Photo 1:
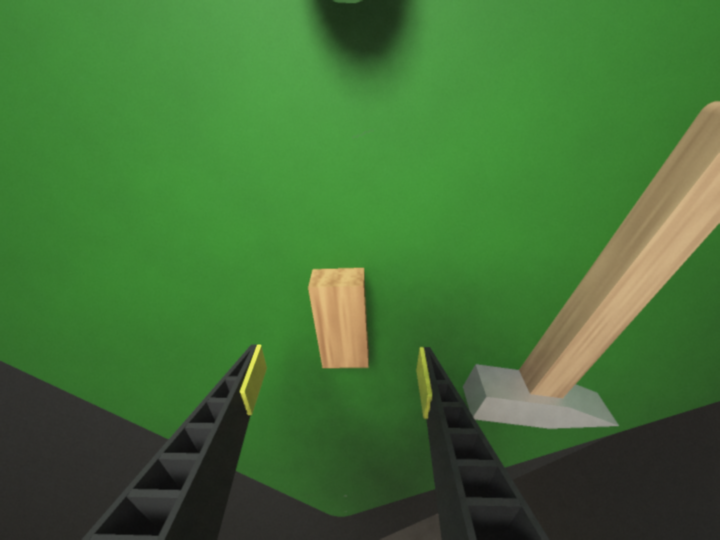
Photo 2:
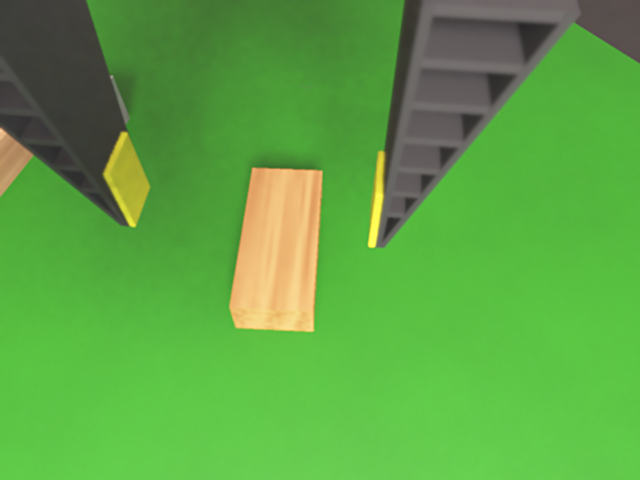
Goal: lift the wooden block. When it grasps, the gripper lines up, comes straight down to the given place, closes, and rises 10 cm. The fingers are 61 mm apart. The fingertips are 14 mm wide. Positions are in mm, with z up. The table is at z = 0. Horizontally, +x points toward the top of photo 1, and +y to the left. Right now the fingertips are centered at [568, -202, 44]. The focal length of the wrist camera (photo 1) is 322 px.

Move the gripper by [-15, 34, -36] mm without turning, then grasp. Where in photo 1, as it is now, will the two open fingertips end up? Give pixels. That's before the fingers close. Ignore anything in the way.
[222, 320] and [339, 322]

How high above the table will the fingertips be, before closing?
8 mm

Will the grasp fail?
Yes

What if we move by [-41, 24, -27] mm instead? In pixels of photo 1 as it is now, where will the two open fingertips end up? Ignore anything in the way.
[247, 367] and [359, 368]

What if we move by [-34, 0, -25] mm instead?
[288, 362] and [405, 364]

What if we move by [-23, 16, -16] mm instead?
[248, 361] and [374, 363]

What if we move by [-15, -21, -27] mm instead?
[326, 335] and [450, 337]

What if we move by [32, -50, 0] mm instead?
[395, 296] and [577, 298]

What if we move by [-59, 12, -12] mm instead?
[267, 412] and [381, 414]
